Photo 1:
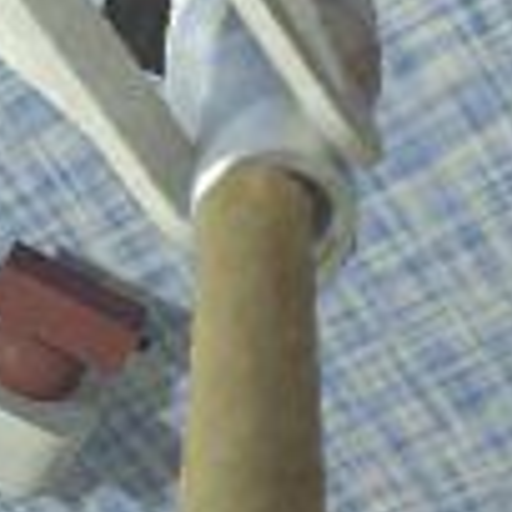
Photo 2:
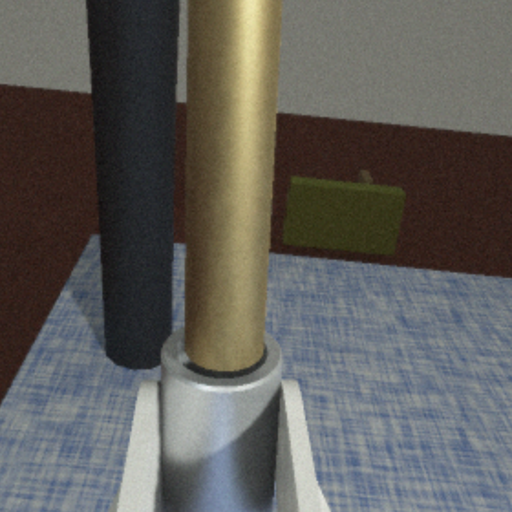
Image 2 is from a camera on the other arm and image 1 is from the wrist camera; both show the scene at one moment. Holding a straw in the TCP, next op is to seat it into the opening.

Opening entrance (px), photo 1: (274, 225)
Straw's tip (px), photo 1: (257, 216)
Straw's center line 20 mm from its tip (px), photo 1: (256, 319)
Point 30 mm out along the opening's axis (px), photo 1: (275, 388)
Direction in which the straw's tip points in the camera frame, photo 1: [0.02, -0.40, 0.92]
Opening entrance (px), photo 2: (222, 350)
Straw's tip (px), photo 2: (224, 346)
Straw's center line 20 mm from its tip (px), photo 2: (228, 205)
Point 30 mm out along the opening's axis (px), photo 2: (228, 138)
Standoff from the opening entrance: 2.3 mm
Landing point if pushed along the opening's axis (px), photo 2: (223, 361)
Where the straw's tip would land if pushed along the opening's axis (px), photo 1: (257, 206)
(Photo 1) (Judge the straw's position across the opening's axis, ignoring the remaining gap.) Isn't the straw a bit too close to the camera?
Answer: Yes
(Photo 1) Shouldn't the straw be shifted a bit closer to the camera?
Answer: No
